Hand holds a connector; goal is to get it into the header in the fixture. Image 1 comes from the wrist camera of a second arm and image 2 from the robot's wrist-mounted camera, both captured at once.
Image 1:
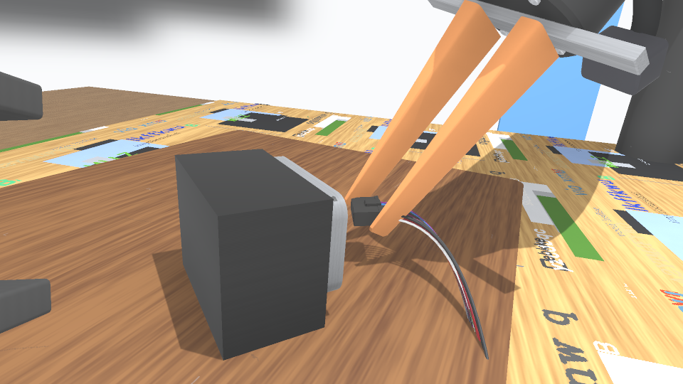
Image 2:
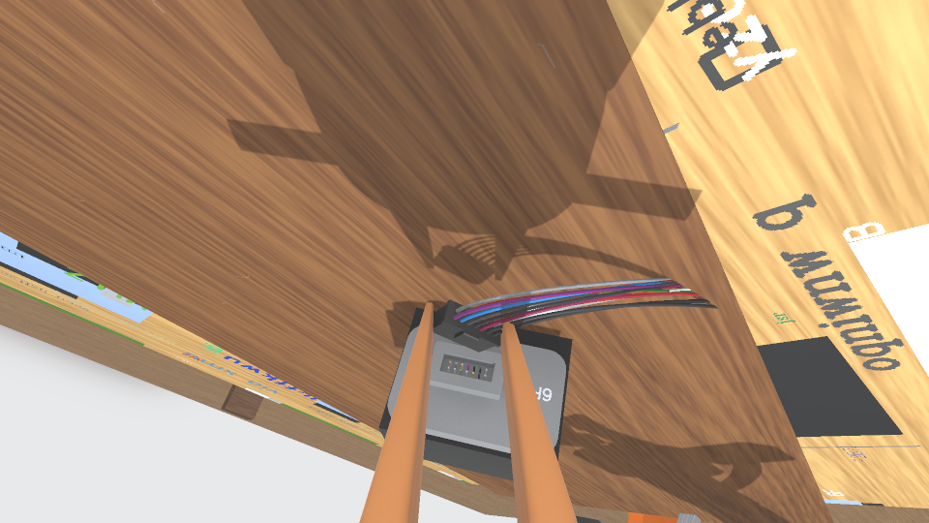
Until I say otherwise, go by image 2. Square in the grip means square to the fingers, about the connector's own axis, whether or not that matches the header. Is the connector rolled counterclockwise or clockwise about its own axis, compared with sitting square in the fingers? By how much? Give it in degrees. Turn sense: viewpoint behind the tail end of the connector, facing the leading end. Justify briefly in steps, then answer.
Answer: Across its leading end, its midline runs from x=431, y=321 to x=481, y=343
Square in the fingers, that would run from x=430, y=329 to x=482, y=335
So it's rolled about 17° clockwise
Answer: 17° clockwise
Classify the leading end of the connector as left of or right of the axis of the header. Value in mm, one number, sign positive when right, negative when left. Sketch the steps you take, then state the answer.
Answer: Leading end at x=456, y=332, header at x=467, y=367
Gap along the axis ≈ 25.6 mm
Pushed straight in, it lands at x=457, y=359
Its miss has a component of 10.1 px left
Scale that way ≈ 2.5 px/mm
Offset = 10.1 / 2.5 = 4.0 mm
Answer: -4.0
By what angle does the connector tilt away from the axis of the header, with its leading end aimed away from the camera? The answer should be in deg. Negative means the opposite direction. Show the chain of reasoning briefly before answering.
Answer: Leading end at x=456, y=332
10 mm back along its center line: x=469, y=326
If it were straight, that would be at x=456, y=319
The difference has a component of 4.9 px towards the camera
At about 2.63 px/mm, that's 4.9 / 2.63 = 1.9 mm
Its tail end leans asin(1.9 / 10) = 11° that way, so its leading end points away from the camera
Answer: 11
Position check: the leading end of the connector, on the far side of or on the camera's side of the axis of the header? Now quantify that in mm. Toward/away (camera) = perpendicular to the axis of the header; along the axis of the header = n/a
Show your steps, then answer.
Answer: Image 2: leading end at x=456, y=332, header at x=467, y=367
Image 1: leading end at x=352, y=211, header at x=312, y=218
Let g be the gap along the axis, d the offset away from image 2's camera, and s the offset to the right in image 2
s ≈ -4.0 mm
In image 2 it looks 12.2 mm out along the axis: 0.36 g + 0.93 d + 0.02 s = 12.2
In image 1 it looks 20.9 mm out along the axis: 0.9 g - 0.28 d + 0.33 s = 20.9
Solving: g = 25.7 mm, d = 3.3 mm
Answer: 3.3 mm to the far side
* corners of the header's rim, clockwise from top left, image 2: x=444, y=352, x=495, y=363, x=491, y=382, x=439, y=370
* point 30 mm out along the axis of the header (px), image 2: x=468, y=335
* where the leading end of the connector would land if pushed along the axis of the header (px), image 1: x=307, y=218
